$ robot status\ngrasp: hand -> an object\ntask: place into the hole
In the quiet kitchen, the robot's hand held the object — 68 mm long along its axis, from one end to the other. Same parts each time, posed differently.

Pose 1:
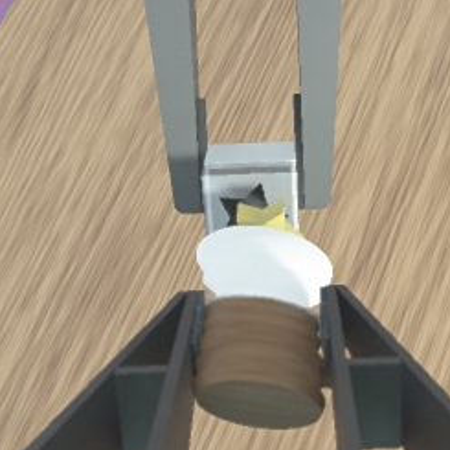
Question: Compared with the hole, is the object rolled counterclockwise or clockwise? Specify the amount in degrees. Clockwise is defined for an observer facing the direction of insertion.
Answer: clockwise, 12 degrees
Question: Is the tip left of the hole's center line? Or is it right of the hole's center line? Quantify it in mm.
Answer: right, 3.2 mm
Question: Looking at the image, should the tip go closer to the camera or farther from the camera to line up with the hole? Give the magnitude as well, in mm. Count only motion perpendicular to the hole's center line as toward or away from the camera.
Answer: farther, 0.3 mm
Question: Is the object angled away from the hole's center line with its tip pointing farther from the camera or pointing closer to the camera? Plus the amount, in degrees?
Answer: 0 degrees
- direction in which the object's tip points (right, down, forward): [0.01, -0.36, 0.93]

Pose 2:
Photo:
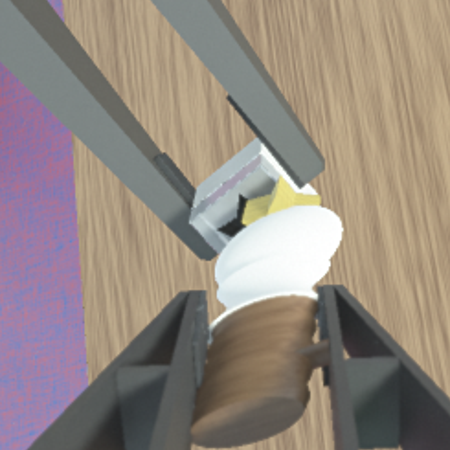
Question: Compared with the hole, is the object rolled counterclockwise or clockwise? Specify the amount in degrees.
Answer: clockwise, 16 degrees
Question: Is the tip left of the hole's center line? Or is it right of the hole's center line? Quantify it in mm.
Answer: right, 6.3 mm
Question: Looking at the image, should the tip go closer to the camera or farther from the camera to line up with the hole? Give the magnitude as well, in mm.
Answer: farther, 5.3 mm
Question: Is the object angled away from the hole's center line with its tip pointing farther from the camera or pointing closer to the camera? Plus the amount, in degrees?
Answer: closer, 6 degrees
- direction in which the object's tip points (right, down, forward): [0.09, -0.46, 0.88]

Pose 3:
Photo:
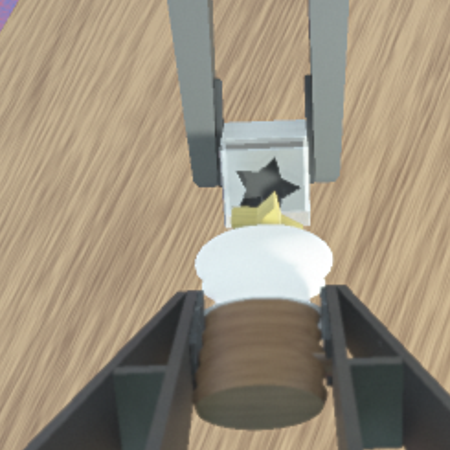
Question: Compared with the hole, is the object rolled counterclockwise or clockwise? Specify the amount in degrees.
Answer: 0 degrees
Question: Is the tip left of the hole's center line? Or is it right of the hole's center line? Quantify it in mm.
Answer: 0.0 mm
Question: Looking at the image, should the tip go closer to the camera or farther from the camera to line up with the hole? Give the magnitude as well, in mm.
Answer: 0.0 mm
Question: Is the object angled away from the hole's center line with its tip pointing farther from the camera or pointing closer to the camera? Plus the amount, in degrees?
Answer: 0 degrees
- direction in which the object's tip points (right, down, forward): [0.00, -0.37, 0.93]

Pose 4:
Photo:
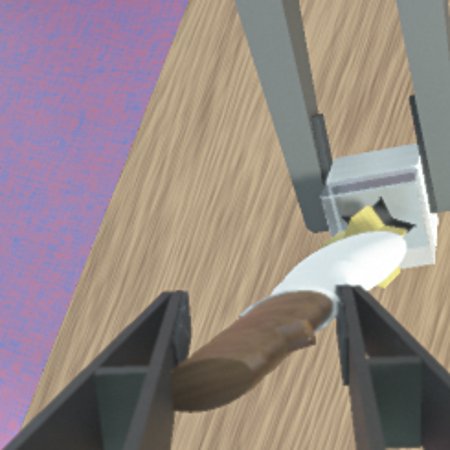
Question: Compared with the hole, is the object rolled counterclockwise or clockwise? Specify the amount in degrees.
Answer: counterclockwise, 16 degrees
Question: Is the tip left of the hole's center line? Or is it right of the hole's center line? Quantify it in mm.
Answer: 0.0 mm
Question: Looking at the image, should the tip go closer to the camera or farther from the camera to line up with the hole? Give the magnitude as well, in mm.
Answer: 0.0 mm
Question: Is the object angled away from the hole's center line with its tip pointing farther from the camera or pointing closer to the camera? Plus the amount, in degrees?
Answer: farther, 4 degrees
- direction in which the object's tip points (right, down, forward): [0.46, -0.28, 0.84]

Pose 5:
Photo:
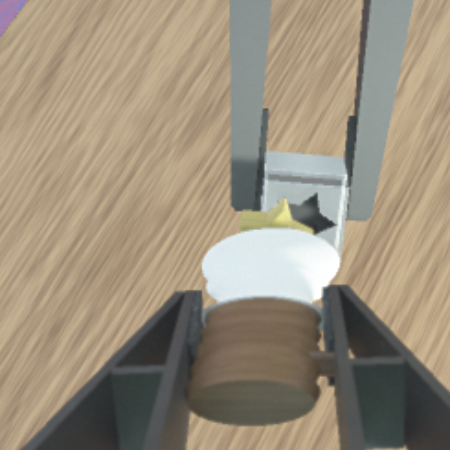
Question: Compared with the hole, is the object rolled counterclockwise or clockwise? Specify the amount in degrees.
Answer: counterclockwise, 7 degrees
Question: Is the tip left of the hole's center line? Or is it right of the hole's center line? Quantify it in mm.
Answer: left, 6.3 mm
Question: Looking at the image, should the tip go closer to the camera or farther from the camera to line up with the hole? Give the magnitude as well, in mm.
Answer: farther, 9.3 mm
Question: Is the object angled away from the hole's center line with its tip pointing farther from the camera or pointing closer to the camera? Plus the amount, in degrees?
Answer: farther, 2 degrees
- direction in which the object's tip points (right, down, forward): [0.05, -0.35, 0.94]

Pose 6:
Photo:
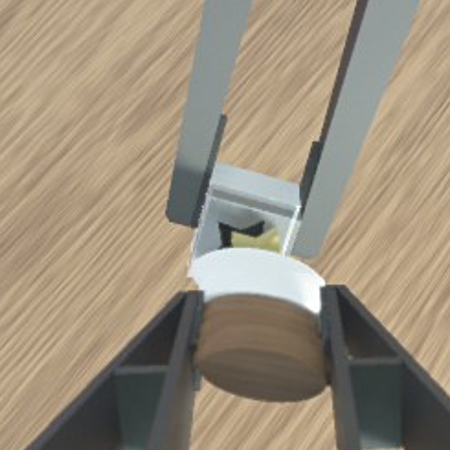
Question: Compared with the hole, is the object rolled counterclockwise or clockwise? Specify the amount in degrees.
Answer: counterclockwise, 6 degrees
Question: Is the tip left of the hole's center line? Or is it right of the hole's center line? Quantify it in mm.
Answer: right, 3.6 mm
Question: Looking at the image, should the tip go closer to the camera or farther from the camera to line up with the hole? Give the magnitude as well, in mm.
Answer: closer, 0.9 mm
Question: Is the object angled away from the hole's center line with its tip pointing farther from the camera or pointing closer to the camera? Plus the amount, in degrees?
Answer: farther, 10 degrees
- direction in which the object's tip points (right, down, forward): [-0.02, -0.20, 0.98]
